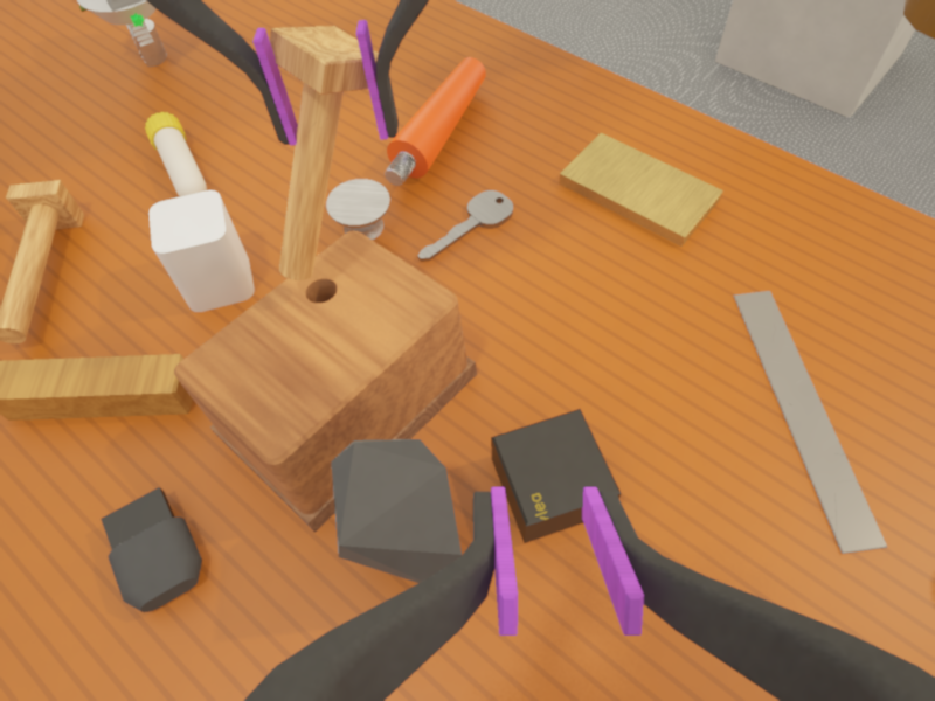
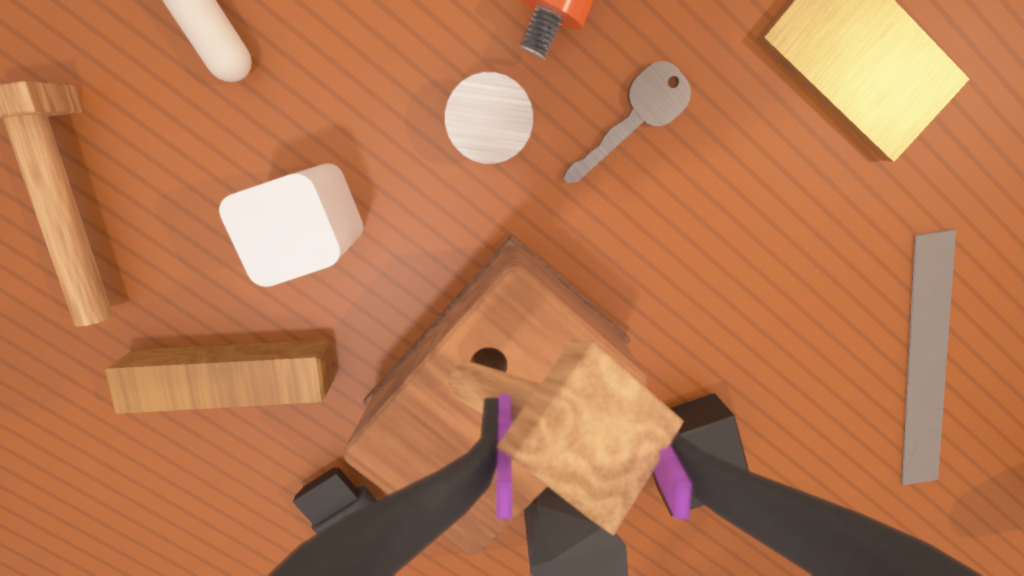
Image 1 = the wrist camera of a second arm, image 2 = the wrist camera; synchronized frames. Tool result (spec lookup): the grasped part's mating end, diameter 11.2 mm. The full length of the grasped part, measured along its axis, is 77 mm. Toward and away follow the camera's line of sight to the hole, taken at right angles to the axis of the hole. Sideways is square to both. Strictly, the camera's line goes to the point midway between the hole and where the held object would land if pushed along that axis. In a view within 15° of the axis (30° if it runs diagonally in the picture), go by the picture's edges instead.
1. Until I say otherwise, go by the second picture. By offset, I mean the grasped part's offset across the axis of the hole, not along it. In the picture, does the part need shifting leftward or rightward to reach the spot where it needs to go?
It needs shifting rightward.
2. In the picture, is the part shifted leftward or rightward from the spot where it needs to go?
It's shifted leftward.
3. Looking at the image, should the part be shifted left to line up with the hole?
No
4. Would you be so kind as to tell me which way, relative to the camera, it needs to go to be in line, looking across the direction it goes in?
Toward the camera
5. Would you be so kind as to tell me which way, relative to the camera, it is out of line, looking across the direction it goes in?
Away from the camera
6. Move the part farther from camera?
No
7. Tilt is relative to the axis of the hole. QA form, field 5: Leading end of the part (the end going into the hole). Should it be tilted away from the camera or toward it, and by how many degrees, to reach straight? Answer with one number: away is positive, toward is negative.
-18°
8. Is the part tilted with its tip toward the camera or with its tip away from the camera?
It's tilted 18° with its tip away from the camera.
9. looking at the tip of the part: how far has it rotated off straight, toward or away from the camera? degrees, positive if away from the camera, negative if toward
+18°
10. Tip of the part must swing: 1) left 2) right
2
